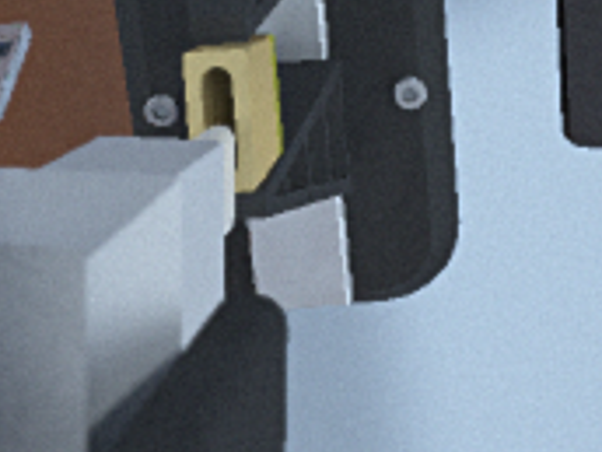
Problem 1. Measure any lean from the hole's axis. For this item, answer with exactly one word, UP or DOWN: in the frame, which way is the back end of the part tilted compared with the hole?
DOWN
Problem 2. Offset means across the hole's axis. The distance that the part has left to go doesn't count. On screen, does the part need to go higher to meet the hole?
Yes
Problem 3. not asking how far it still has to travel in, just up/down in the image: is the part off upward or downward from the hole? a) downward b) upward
a
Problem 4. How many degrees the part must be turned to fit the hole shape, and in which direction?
5° counterclockwise
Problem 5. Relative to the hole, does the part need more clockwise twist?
No.
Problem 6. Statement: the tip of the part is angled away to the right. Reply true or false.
true
